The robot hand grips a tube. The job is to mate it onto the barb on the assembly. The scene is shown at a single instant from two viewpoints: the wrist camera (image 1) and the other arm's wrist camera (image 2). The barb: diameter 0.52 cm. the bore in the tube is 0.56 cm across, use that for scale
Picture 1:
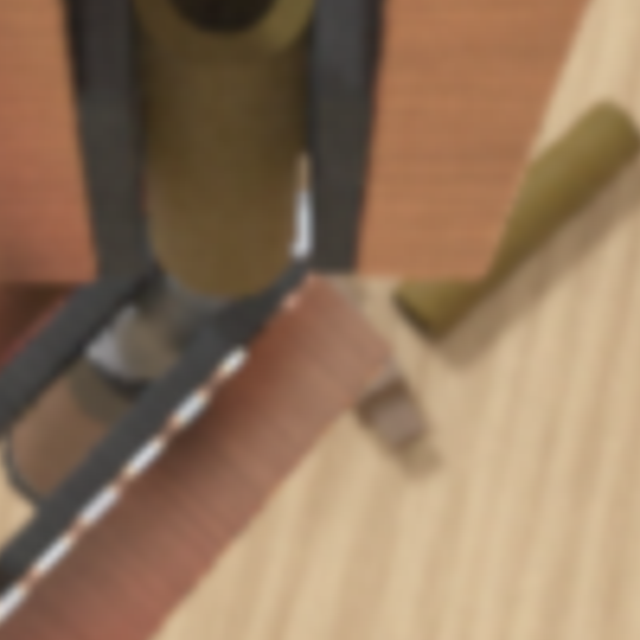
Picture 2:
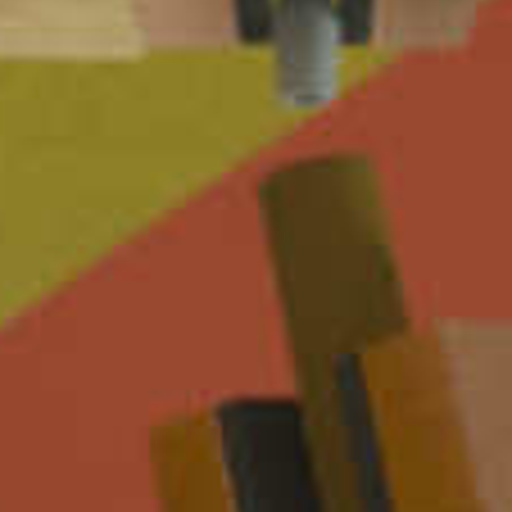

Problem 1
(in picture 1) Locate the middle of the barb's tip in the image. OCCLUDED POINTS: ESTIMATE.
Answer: (227, 245)
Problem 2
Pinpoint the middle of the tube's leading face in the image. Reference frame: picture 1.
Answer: (225, 227)
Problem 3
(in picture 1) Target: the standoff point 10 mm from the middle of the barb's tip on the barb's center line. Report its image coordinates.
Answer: (258, 205)
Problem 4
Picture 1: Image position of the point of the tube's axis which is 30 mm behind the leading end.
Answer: (223, 34)
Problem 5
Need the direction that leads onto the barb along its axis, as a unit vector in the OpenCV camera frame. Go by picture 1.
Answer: [-0.20, 0.13, 0.97]
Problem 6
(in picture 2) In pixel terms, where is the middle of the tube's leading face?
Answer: (314, 173)
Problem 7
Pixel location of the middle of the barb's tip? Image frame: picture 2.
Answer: (305, 99)
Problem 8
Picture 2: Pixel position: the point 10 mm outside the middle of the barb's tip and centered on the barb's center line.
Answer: (306, 233)
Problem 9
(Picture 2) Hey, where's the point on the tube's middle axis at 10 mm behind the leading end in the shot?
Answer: (343, 304)
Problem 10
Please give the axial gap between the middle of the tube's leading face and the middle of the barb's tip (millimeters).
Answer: 6 mm
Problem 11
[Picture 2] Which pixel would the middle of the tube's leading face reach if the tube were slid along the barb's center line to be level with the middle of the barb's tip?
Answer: (314, 95)
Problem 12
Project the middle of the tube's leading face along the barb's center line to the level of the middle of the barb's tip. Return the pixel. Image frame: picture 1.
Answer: (208, 249)
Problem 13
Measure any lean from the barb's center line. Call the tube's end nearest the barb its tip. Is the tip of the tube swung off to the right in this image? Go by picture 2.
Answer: No.
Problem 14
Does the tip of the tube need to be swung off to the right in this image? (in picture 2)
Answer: Yes.
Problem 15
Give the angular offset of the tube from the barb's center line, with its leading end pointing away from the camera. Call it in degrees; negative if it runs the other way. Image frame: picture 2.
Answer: 3
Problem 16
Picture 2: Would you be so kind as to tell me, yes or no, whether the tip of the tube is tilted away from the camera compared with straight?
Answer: Yes
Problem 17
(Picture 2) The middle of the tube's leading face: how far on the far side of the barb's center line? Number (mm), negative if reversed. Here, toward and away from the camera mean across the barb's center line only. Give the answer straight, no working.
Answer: -1
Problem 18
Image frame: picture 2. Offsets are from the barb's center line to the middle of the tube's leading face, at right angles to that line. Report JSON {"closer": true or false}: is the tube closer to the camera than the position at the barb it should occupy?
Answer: {"closer": true}
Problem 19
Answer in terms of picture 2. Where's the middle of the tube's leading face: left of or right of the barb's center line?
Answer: Right
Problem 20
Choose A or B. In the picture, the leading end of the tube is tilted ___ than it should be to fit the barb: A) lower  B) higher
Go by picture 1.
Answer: A
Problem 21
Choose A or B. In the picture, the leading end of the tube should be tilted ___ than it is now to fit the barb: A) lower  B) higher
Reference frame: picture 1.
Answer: B
